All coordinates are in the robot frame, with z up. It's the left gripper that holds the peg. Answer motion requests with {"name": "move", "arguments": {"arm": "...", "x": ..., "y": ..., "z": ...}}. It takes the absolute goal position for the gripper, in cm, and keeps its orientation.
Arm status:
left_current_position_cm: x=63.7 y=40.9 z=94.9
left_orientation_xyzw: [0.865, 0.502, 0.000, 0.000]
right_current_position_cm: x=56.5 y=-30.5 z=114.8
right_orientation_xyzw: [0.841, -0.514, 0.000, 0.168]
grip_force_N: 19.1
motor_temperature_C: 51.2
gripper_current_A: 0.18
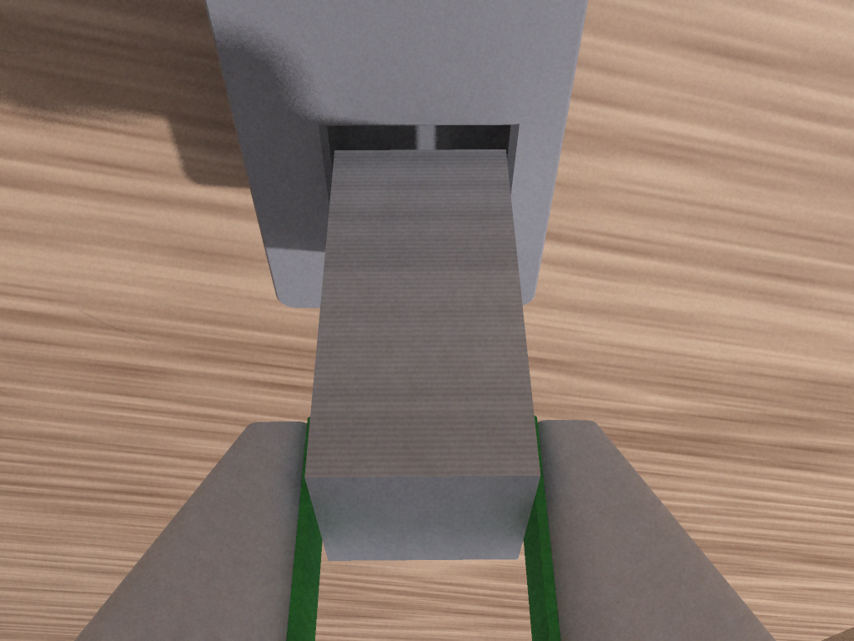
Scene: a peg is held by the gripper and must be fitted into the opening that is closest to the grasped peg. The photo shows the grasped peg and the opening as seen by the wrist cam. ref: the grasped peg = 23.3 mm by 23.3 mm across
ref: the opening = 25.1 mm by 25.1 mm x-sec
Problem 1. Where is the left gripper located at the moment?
x=63.7 y=40.9 z=94.9
